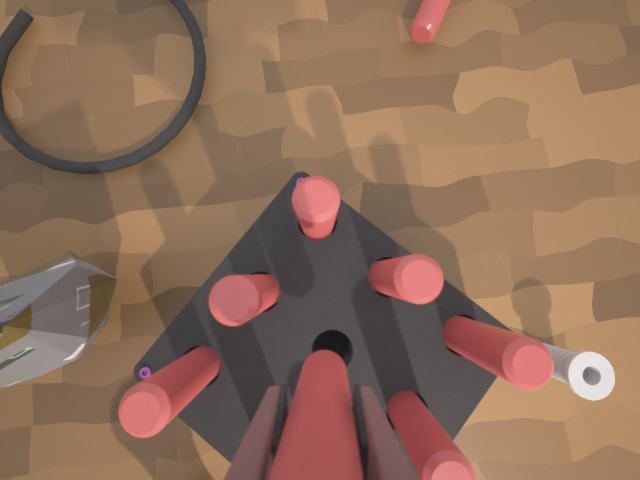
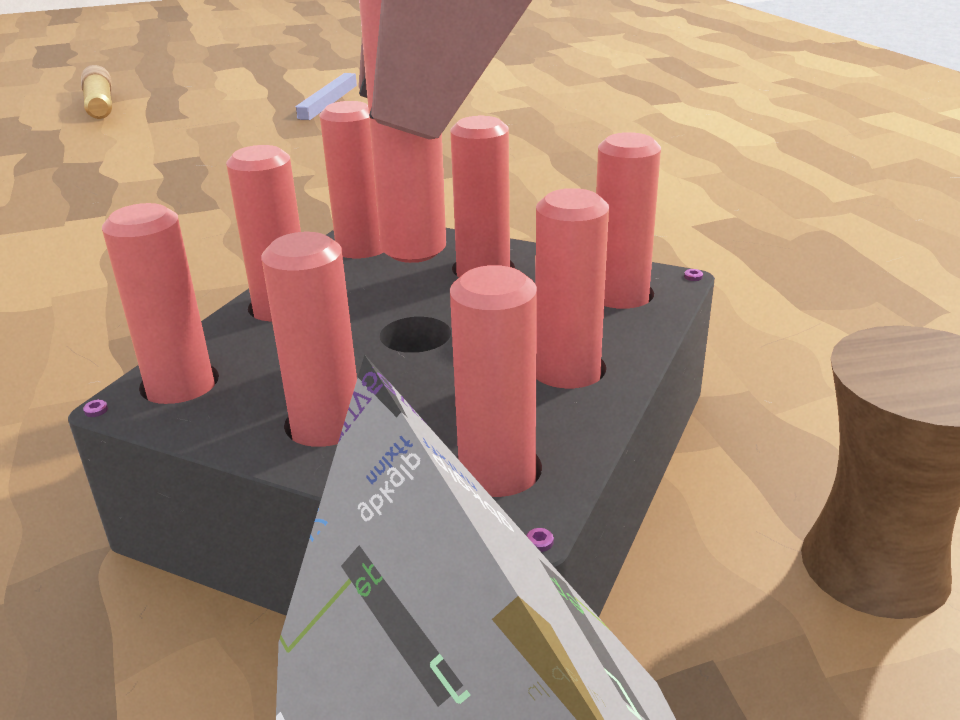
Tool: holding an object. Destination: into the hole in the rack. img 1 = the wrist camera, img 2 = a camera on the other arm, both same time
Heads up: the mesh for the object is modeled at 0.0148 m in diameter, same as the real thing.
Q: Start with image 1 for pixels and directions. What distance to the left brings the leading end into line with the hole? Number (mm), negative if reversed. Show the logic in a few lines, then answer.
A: Leading end at (324, 371), hole at (332, 350)
Gap along the axis ≈ 23.6 mm
Pushed straight in, it lands at (323, 352)
Its miss has a component of 8.6 px to the left
Scale that way ≈ 2.38 px/mm
Offset = 8.6 / 2.38 = 3.6 mm
=> -3.6

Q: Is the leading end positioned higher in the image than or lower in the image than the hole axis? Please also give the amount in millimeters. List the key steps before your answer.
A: Leading end at (324, 371), hole at (332, 350)
Gap along the axis ≈ 23.6 mm
Pushed straight in, it lands at (323, 352)
Its miss has a component of 1.3 px toward the bottom of the picture
Scale that way ≈ 2.47 px/mm
Offset = 1.3 / 2.47 = 0.5 mm
=> 0.5 mm lower

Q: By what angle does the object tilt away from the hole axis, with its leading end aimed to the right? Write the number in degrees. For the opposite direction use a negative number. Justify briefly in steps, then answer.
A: Leading end at (324, 371)
50 mm back along its center line: (317, 469)
If it were straight, that would be at (328, 469)
The difference has a component of 11.6 px to the left
At about 5.9 px/mm, that's 11.6 / 5.9 = 2.0 mm
Its rear end leans asin(2.0 / 50) = 2° that way, so its leading end points to the right
=> +2

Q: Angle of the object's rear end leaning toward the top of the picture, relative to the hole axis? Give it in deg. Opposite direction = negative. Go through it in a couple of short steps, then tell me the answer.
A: Leading end at (324, 371)
50 mm back along its center line: (317, 469)
If it were straight, that would be at (328, 469)
The difference has a component of 1.0 px toward the bottom of the picture
At about 6.38 px/mm, that's 1.0 / 6.38 = 0.2 mm
Its rear end leans asin(0.2 / 50) = 0° that way
=> 0
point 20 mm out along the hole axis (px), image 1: (334, 366)
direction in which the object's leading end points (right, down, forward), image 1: [0.04, 0.11, 0.99]
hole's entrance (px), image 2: (415, 334)
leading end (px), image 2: (413, 251)
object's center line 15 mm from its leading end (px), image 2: (409, 189)
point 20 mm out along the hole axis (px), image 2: (409, 259)
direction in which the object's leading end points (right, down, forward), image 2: [0.01, 0.83, 0.56]
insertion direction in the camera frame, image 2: [0.02, 0.85, 0.53]
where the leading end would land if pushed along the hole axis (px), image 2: (420, 341)

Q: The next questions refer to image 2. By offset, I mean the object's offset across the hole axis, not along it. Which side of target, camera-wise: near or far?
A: Near.
